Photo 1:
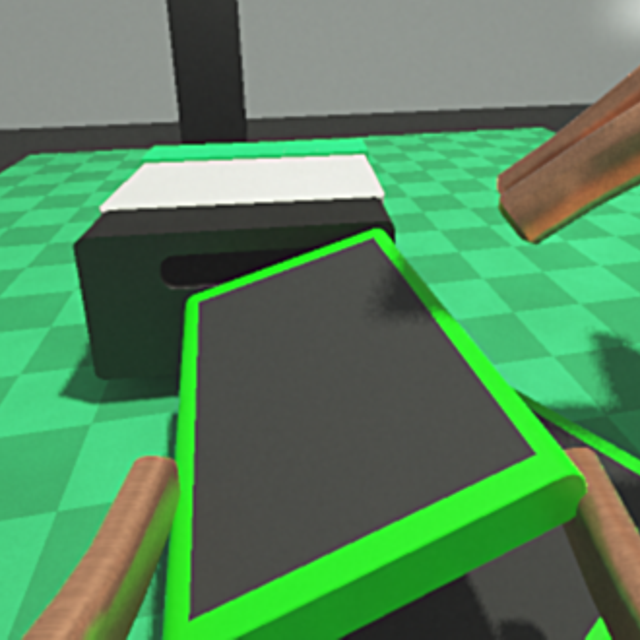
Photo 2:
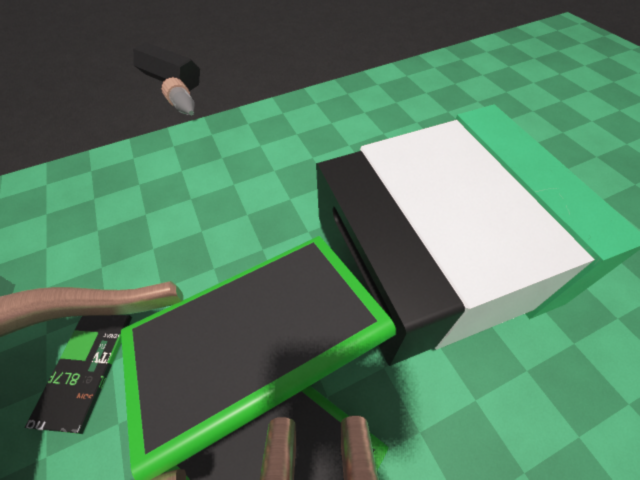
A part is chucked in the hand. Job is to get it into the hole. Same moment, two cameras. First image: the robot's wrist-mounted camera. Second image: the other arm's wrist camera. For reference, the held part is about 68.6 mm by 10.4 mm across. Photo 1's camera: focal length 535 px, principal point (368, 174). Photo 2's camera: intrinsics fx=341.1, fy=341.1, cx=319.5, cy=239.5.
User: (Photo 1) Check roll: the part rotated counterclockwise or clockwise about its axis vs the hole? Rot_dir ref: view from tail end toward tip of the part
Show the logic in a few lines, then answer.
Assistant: Across its tip, its midline runs from (188, 313) to (386, 239)
Matched to the hole, that would run from (181, 289) to (389, 261)
So it's rolled about 14° counterclockwise
Answer: Counterclockwise
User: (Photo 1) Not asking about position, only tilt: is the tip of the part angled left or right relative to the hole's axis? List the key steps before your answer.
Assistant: Tip at (291, 274)
50 mm back along its center line: (321, 366)
If it were straight, that would be at (289, 369)
The difference has a component of 31.2 px right
At about 4.15 px/mm, that's 31.2 / 4.15 = 7.5 mm
Its tail end leans asin(7.5 / 50) = 9° that way, so its tip points left
Answer: Left
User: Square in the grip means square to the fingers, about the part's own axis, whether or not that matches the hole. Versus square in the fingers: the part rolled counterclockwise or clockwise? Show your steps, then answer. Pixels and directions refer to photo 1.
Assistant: Across its tip, its midline runs from (188, 313) to (386, 239)
Square in the fingers, that would run from (182, 289) to (389, 261)
So it's rolled about 14° counterclockwise
Answer: Counterclockwise
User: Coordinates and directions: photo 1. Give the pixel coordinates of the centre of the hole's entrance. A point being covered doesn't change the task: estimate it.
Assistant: (267, 266)
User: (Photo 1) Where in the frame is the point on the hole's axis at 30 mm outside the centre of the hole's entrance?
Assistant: (262, 312)
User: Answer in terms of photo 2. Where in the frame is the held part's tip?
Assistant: (351, 278)
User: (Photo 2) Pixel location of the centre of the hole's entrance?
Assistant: (359, 260)
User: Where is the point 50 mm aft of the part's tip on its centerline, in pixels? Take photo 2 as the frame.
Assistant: (255, 329)
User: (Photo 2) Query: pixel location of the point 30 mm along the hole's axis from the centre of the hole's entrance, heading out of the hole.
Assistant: (301, 280)
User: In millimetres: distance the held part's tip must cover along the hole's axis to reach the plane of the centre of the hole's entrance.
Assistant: 7.2 mm
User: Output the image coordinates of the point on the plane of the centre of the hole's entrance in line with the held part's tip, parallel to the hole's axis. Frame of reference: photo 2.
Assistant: (365, 274)
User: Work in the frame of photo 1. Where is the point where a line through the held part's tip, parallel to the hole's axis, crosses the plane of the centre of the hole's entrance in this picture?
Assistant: (291, 265)
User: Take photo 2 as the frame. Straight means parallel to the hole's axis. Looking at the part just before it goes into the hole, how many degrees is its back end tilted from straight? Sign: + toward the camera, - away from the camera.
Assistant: +3°
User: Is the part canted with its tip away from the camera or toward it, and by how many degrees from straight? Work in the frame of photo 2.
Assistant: Tip away from the camera, 3°
